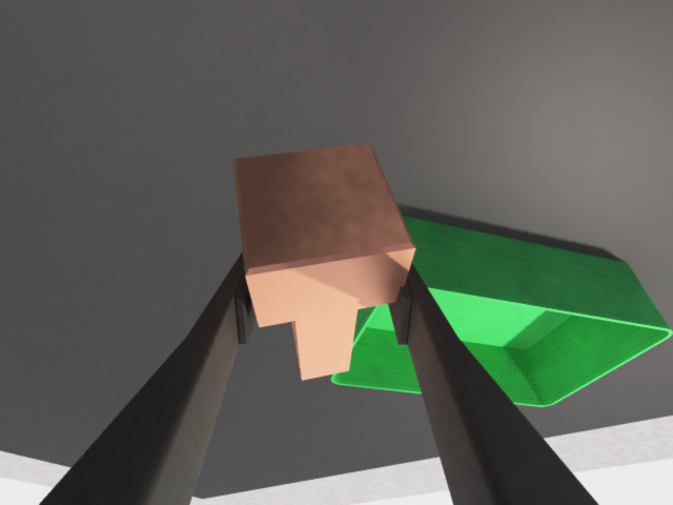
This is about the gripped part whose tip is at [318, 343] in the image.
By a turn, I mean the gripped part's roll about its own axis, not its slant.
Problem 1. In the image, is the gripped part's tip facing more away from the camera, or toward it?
away
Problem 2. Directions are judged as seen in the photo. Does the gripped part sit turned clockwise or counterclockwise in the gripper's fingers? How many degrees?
12° counterclockwise
